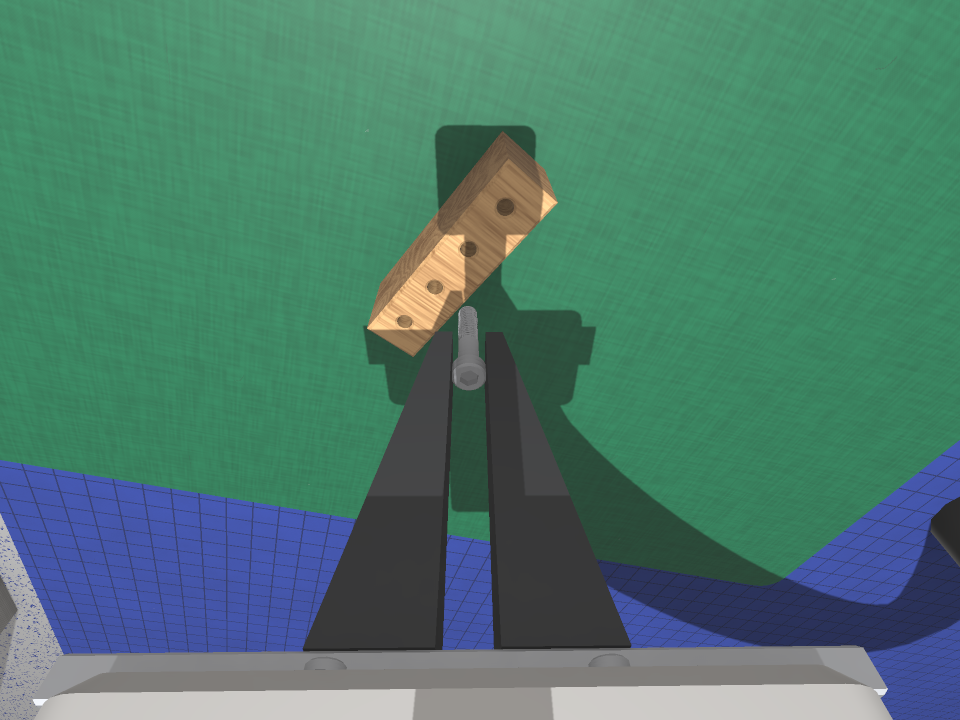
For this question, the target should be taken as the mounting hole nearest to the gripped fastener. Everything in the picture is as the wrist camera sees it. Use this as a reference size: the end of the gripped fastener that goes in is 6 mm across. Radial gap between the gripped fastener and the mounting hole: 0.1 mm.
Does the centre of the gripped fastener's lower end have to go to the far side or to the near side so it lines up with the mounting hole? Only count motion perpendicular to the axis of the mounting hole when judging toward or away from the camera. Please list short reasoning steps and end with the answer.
Tip at (467, 313), mounting hole at (468, 250)
Gap along the axis ≈ 39.4 mm
Pushed straight in, it lands at (468, 258)
Its miss has a component of 8.1 px to the far side
Scale that way ≈ 2.44 px/mm
Offset = 8.1 / 2.44 = 3.3 mm
Answer: near side
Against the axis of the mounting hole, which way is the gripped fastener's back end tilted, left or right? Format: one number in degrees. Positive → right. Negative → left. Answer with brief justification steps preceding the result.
Tip at (467, 313)
30 mm back along its center line: (468, 371)
If it were straight, that would be at (467, 372)
The difference has a component of 1.6 px right
At about 3.72 px/mm, that's 1.6 / 3.72 = 0.4 mm
Its back end leans asin(0.4 / 30) = 1° that way, so its tip points left
Answer: 1
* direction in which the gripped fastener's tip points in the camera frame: [-0.03, -0.59, 0.80]
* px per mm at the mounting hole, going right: 2.7
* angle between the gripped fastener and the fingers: 1°
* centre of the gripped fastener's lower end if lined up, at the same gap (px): (468, 304)
